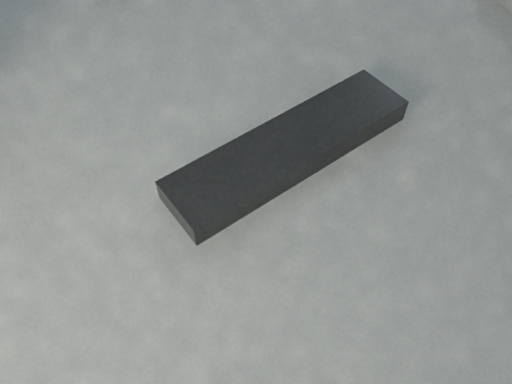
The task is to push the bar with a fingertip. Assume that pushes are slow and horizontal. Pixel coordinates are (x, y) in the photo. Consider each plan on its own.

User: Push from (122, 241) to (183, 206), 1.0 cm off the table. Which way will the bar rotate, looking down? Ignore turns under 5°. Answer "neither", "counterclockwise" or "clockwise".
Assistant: neither

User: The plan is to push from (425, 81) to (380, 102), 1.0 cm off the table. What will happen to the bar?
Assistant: It slides along with almost no turn.

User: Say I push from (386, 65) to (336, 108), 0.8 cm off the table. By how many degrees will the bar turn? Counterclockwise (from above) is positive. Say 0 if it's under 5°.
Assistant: 0

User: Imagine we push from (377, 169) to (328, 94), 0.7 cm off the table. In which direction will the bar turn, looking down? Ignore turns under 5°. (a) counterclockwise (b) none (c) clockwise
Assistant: a

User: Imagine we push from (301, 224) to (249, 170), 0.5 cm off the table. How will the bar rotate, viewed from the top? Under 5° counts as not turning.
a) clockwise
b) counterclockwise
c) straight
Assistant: a

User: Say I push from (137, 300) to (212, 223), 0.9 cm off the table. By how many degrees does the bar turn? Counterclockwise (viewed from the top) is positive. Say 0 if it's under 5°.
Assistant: 0
